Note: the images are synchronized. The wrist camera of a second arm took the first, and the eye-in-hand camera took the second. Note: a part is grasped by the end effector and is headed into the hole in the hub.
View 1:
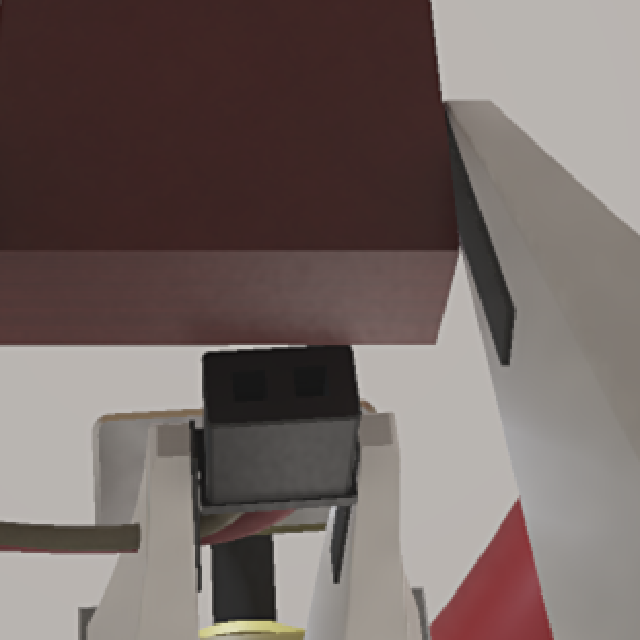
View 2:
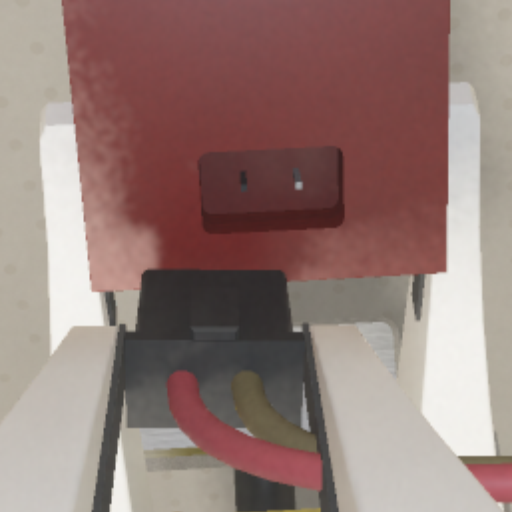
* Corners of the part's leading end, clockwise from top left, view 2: (141, 268), (286, 269), (284, 344), (143, 343)
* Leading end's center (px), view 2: (214, 306)
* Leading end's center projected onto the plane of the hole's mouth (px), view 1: (284, 333)
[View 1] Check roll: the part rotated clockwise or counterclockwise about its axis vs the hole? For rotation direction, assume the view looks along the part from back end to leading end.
Clockwise
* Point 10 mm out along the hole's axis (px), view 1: (208, 300)
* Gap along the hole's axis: 10 mm
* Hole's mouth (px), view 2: (272, 190)
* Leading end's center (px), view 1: (280, 383)
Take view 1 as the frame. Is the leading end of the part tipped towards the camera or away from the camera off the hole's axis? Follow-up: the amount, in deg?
Away, 2 degrees
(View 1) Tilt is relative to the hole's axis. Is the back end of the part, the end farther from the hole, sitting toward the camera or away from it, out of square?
Toward the camera
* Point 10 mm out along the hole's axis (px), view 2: (276, 217)
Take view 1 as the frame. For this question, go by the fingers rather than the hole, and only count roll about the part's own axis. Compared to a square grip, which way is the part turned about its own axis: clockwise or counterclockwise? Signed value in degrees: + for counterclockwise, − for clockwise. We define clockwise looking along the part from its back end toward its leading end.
-1
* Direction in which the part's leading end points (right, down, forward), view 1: [0.01, -0.60, -0.80]
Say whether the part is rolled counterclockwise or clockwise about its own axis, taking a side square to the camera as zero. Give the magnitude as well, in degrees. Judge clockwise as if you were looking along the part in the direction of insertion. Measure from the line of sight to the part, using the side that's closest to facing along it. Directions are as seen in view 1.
Clockwise, 8 degrees
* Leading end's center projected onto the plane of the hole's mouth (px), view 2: (213, 275)
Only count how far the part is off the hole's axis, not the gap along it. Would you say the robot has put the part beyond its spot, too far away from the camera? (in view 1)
No
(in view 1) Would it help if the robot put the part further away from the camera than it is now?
Yes
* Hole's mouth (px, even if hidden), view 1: (208, 247)
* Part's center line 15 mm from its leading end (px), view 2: (214, 367)
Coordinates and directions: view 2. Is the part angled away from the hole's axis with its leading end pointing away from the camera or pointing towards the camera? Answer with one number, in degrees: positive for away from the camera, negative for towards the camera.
-2
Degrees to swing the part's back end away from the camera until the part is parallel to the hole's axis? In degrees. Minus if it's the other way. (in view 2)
-2
